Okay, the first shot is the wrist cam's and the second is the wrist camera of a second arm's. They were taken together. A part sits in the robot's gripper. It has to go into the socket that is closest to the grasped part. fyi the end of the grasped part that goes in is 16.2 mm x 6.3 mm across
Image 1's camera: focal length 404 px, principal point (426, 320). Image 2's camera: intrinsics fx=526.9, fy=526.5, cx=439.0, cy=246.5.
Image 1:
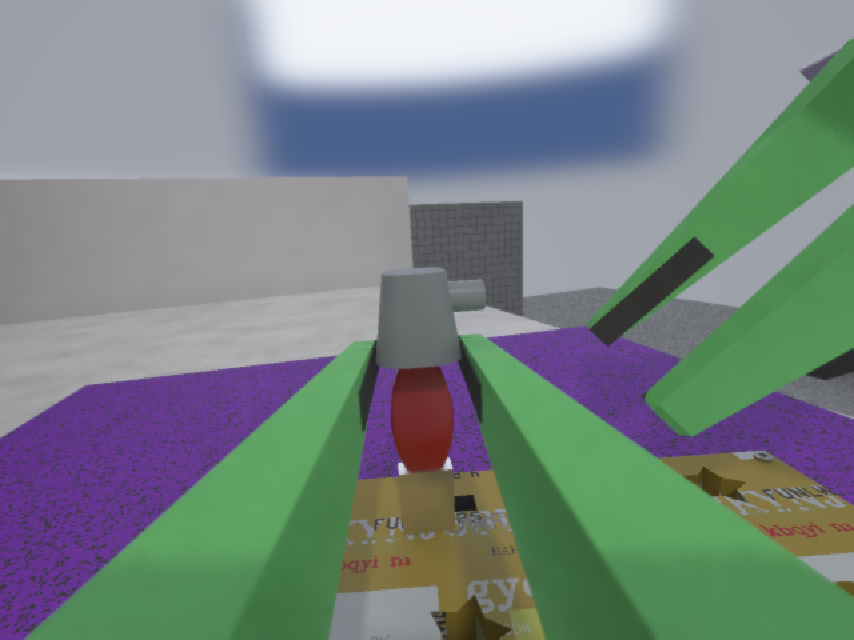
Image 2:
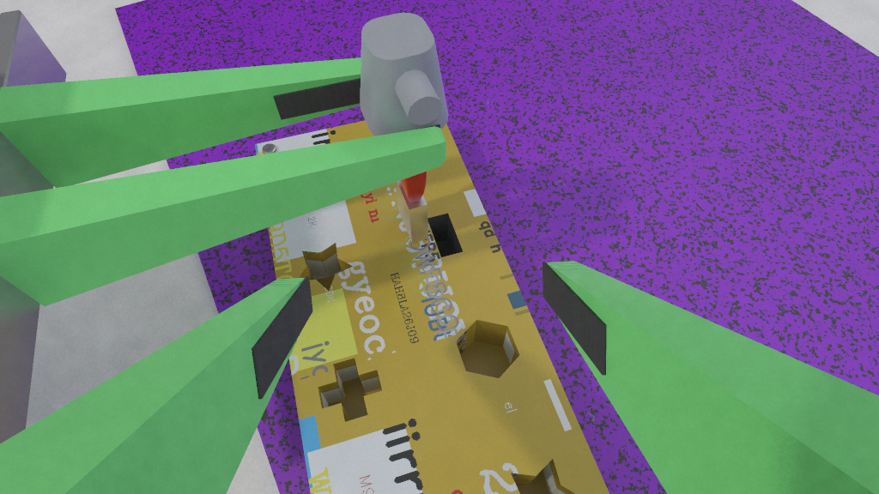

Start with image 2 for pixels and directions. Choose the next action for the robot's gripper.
Twist the part 3 deg clockwise, as seen from its tail end. Move the part 11.5 mm to the right and 4.7 mm nearer to the camera. Then push it straight in.
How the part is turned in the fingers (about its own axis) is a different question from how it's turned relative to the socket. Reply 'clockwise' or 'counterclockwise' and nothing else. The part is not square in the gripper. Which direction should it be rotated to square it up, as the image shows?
clockwise
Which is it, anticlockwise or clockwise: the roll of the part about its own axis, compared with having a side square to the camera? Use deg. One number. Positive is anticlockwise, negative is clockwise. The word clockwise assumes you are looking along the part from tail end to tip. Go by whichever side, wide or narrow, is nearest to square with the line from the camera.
15
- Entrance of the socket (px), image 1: (449, 504)
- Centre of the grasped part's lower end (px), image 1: (428, 525)
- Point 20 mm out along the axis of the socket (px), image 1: (446, 451)
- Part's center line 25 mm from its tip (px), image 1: (424, 454)
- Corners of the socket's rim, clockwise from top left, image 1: (422, 498), (473, 494), (477, 510), (423, 514)
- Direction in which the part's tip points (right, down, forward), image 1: [0.05, 0.97, 0.22]
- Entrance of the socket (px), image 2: (444, 234)
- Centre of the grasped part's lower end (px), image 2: (413, 224)
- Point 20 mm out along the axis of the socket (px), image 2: (444, 201)
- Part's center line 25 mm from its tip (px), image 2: (409, 181)
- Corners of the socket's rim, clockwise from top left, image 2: (427, 218), (447, 213), (463, 251), (441, 257)
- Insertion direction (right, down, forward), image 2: [0.00, 0.54, 0.84]
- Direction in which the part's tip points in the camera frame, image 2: [0.00, 0.54, 0.84]
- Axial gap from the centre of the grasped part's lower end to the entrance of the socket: 0.4 mm
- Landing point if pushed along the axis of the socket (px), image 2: (413, 225)
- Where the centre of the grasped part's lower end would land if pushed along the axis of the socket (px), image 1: (428, 526)
